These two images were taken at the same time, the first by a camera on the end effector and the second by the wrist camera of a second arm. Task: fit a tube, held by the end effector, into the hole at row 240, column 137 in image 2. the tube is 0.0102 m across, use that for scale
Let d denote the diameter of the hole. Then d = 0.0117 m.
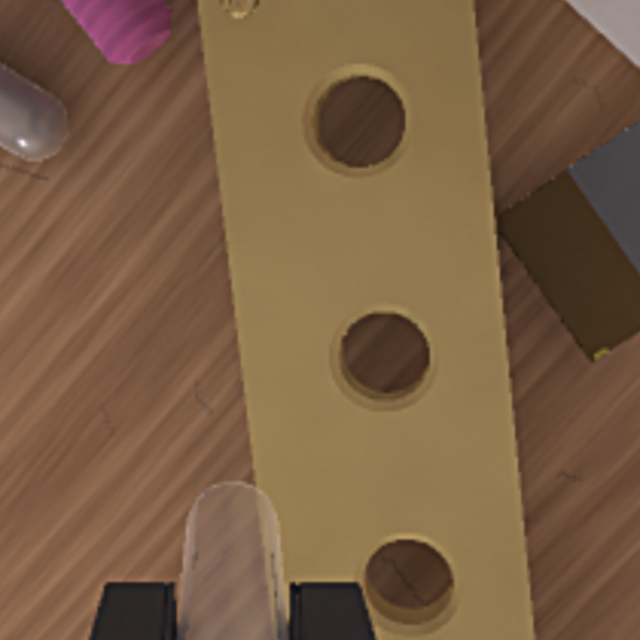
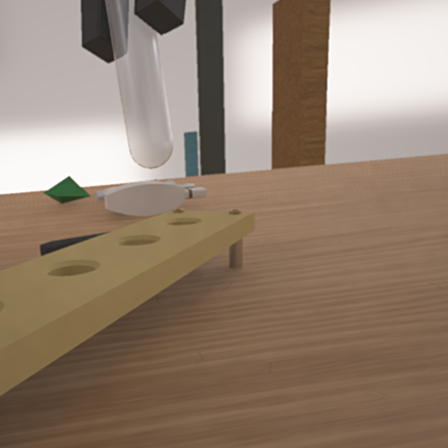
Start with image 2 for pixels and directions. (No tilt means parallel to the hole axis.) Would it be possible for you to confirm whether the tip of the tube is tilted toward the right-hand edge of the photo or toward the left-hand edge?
It is tilted toward the right-hand edge.

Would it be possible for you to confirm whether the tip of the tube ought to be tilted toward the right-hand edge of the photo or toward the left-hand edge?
It ought to be tilted toward the left-hand edge.

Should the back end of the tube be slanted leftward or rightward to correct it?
It should be slanted rightward.

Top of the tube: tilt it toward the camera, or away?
Toward

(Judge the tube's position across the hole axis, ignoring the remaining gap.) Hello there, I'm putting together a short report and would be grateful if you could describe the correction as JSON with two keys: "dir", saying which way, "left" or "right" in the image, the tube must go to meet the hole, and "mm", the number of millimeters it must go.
{"dir": "left", "mm": 5.5}

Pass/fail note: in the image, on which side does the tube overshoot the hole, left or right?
Right

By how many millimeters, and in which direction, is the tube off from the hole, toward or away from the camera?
24.1 mm toward the camera

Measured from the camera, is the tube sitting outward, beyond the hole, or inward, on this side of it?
Inward
